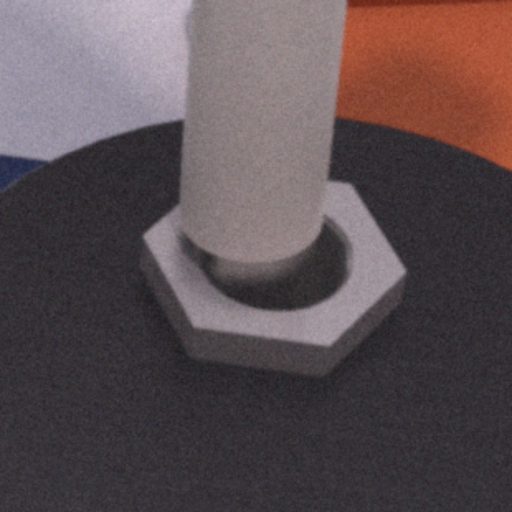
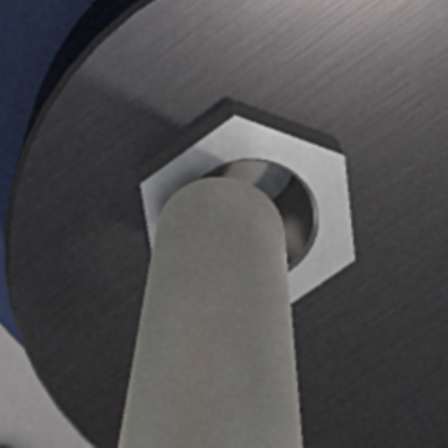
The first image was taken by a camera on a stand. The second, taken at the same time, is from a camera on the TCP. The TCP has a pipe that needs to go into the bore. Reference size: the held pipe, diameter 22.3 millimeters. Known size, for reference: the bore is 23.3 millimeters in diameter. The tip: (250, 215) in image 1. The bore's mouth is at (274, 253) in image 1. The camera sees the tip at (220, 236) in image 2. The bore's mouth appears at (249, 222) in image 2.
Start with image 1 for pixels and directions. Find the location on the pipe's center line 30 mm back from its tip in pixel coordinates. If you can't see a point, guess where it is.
(264, 55)
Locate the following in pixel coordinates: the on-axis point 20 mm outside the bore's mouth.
(288, 158)
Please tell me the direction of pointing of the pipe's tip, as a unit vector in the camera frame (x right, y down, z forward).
[0.00, 0.67, 0.74]
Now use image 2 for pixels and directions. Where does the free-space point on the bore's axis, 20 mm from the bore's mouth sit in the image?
(260, 282)
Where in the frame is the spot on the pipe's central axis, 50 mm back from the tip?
(212, 412)
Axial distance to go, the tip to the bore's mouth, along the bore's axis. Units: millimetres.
4 mm
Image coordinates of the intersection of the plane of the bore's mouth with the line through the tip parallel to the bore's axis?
(218, 224)
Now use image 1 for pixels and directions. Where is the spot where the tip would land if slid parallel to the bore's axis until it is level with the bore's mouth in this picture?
(248, 235)
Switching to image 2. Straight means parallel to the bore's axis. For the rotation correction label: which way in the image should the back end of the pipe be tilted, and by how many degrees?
Right, 4°
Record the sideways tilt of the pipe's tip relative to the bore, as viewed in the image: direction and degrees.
Right, 4°
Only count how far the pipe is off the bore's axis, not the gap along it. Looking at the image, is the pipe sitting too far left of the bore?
Yes
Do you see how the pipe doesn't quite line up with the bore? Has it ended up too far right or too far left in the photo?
It's ended up too far left.
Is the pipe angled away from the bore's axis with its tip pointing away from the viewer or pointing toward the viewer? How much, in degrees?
Away, 3 degrees
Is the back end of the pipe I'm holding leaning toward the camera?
Yes.
